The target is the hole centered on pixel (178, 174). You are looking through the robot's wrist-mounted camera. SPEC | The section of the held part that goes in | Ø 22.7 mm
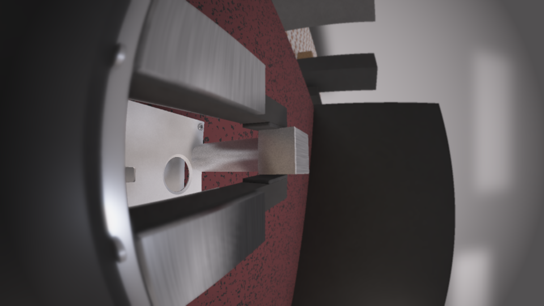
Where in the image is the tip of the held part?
[201, 157]

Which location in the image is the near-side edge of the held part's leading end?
[191, 156]

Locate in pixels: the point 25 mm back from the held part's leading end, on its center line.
[224, 156]

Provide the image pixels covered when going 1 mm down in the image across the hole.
1.3

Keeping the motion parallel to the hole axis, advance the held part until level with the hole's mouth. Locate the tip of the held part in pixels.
[197, 157]

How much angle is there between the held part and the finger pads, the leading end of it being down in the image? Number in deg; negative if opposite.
3.0

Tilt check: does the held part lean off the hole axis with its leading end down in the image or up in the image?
down

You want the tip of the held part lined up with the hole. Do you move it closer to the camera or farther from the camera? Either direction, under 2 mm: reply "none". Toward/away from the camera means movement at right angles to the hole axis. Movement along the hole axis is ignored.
closer

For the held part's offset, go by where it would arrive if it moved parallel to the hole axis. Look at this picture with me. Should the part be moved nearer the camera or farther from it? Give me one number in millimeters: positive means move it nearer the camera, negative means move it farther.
+21 mm

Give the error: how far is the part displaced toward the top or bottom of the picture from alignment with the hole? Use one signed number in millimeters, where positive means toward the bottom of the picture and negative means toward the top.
-14 mm

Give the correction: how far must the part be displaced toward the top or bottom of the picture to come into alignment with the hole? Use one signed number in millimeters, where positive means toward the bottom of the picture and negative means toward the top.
+14 mm

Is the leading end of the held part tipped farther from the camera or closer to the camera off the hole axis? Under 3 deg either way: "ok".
farther

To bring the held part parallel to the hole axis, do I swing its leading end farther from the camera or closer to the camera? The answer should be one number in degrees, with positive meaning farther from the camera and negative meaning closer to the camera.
-3.7
